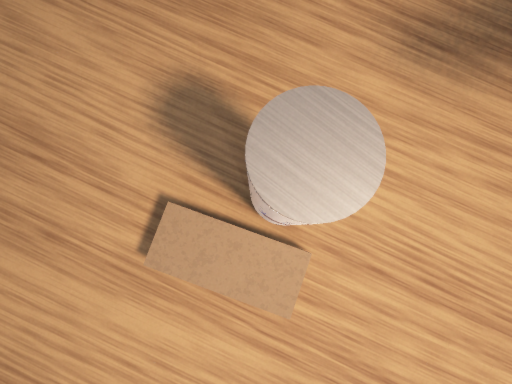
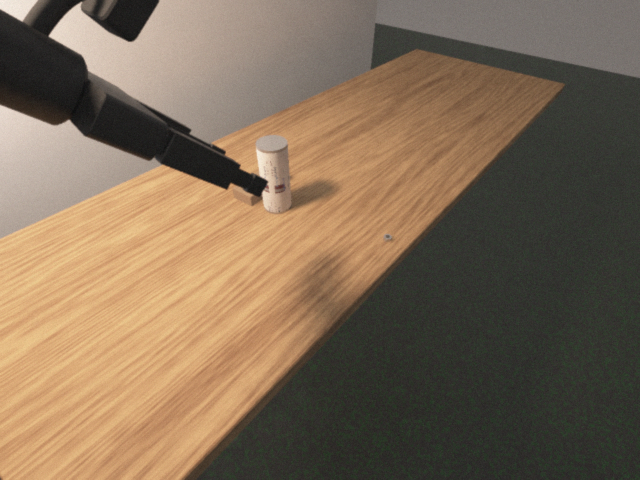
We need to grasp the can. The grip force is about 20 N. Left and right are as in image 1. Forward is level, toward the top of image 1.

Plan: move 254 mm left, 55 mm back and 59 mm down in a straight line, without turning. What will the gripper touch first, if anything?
Nothing
